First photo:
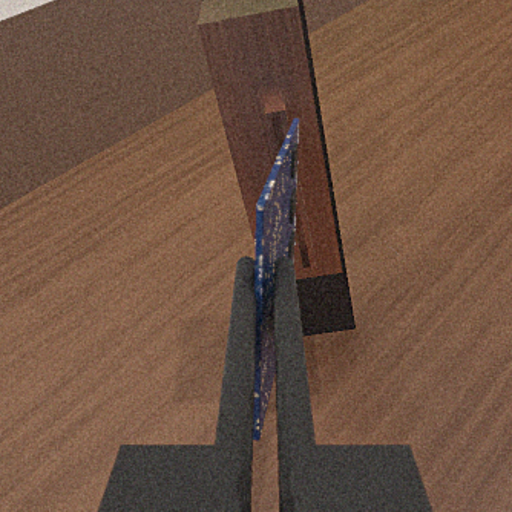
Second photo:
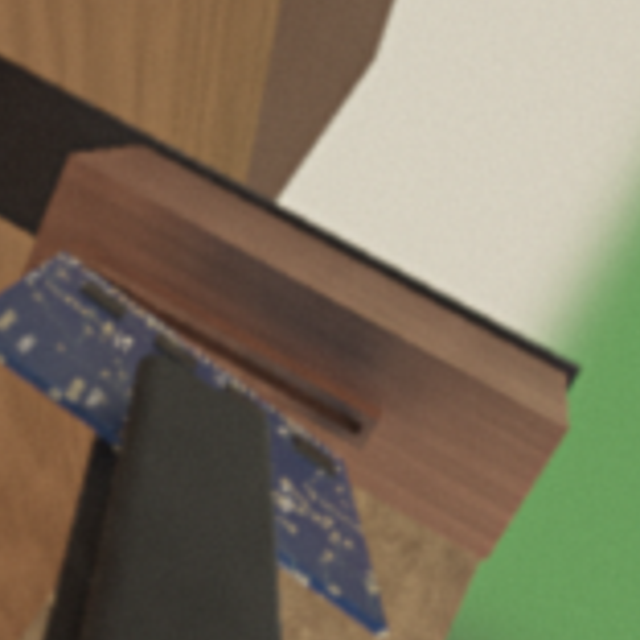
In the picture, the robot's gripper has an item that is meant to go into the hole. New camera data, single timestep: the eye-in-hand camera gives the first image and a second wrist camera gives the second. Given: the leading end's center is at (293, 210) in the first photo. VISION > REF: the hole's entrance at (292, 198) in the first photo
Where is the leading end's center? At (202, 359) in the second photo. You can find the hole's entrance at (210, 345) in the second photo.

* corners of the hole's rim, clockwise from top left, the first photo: (271, 117), (280, 116), (310, 267), (303, 268)
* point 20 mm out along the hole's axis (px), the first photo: (296, 238)
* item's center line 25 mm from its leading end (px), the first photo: (282, 250)
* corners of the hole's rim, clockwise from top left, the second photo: (71, 257), (364, 424), (357, 437), (66, 270)
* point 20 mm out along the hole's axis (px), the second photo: (172, 373)
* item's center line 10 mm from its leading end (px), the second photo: (199, 373)
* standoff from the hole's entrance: 8.1 mm
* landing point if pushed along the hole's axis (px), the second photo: (217, 348)
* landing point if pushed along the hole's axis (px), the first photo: (292, 195)
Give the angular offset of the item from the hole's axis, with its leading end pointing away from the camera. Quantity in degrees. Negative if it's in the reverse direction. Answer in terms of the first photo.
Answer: 13
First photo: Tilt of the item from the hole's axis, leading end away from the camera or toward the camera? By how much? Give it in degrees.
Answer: 13 degrees away
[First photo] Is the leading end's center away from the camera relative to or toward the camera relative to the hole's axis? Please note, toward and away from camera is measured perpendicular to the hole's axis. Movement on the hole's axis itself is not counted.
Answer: toward
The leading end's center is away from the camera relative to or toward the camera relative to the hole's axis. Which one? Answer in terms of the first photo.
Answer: toward
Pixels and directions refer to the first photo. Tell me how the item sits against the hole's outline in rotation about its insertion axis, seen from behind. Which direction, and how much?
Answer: Clockwise, 11 degrees
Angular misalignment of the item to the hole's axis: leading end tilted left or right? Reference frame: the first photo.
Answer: right
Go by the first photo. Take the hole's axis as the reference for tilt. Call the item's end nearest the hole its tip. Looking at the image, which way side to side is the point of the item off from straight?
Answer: Right
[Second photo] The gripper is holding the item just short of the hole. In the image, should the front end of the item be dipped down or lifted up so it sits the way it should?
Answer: up
